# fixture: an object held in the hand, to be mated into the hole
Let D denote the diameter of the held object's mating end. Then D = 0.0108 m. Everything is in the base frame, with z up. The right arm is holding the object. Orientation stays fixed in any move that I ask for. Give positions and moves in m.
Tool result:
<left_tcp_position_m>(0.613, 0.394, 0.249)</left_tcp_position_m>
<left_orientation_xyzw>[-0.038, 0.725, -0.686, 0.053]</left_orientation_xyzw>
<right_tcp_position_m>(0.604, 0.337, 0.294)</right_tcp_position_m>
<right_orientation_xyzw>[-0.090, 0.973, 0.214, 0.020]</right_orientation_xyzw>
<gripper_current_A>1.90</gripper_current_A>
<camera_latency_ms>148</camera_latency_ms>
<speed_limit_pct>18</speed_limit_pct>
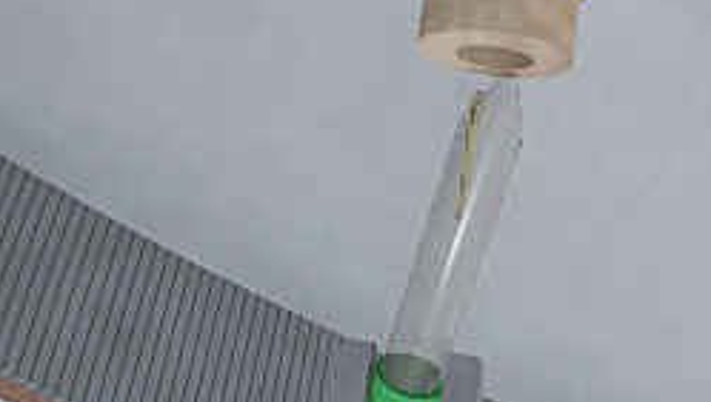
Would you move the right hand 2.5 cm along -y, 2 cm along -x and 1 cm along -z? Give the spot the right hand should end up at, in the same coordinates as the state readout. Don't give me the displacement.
(0.584, 0.312, 0.284)
